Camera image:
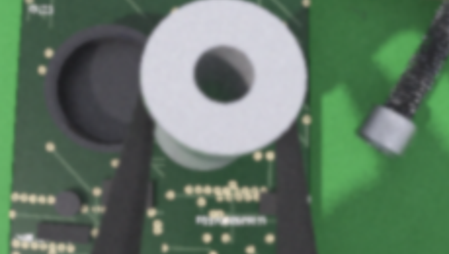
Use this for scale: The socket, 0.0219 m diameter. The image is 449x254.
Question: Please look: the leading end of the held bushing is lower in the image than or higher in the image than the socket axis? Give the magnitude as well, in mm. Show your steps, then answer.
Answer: Leading end at (203, 121), socket at (108, 88)
Gap along the axis ≈ 22.7 mm
Pushed straight in, it lands at (206, 124)
Its miss has a component of 34.0 px toward the bottom of the picture
Scale that way ≈ 4.83 px/mm
Offset = 34.0 / 4.83 = 7.0 mm
So: 7.0 mm lower
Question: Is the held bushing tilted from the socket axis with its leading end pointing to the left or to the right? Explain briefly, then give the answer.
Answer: Leading end at (203, 121)
30 mm back along its center line: (221, 80)
If it were straight, that would be at (197, 116)
The difference has a component of 24.2 px to the right
At about 6.82 px/mm, that's 24.2 / 6.82 = 3.5 mm
Its tail end leans asin(3.5 / 30) = 7° that way, so its leading end points to the left
So: Left
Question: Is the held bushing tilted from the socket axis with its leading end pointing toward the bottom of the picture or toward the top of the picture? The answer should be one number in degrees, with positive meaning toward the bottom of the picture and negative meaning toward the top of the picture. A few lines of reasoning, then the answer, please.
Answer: Leading end at (203, 121)
30 mm back along its center line: (221, 80)
If it were straight, that would be at (197, 116)
The difference has a component of 36.2 px toward the top of the picture
At about 6.62 px/mm, that's 36.2 / 6.62 = 5.5 mm
Its tail end leans asin(5.5 / 30) = 11° that way, so its leading end points toward the bottom of the picture
So: 11
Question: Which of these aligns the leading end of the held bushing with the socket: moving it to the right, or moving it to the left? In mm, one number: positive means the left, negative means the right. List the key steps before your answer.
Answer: Leading end at (203, 121), socket at (108, 88)
Gap along the axis ≈ 22.7 mm
Pushed straight in, it lands at (206, 124)
Its miss has a component of 98.5 px to the right
Scale that way ≈ 4.96 px/mm
Offset = 98.5 / 4.96 = 19.9 mm
So: 19.9
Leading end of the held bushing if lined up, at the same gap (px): (92, 80)
